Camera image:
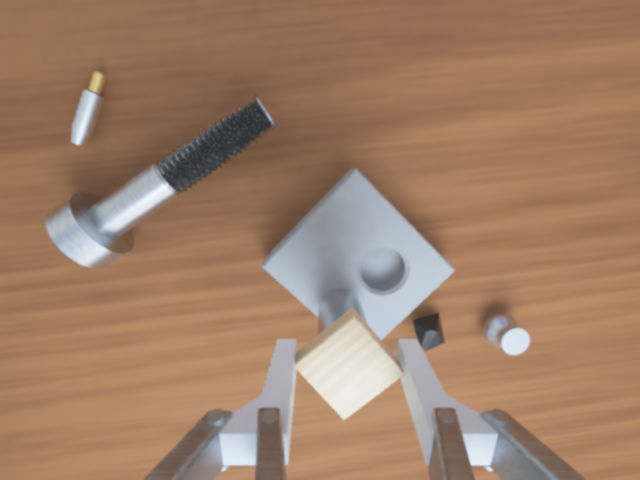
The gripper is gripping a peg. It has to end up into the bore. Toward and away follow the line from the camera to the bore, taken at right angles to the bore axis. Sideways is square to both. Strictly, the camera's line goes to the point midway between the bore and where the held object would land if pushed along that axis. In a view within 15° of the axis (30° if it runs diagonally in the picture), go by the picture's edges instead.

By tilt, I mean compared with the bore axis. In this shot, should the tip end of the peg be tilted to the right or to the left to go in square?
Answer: It should be tilted to the left.
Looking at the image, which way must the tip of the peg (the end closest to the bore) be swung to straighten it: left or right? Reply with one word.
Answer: left
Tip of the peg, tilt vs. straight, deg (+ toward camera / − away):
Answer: -2.9°
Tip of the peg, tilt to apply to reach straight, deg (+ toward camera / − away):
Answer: 2.9°
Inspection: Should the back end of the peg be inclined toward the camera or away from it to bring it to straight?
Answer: The back end should be inclined 2.9° away from the camera.
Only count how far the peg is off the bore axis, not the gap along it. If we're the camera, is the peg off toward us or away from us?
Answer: away from us
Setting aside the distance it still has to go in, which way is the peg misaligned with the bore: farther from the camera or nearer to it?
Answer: Farther
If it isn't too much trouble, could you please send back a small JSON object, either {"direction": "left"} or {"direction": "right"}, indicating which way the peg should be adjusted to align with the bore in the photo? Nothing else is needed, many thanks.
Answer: {"direction": "right"}
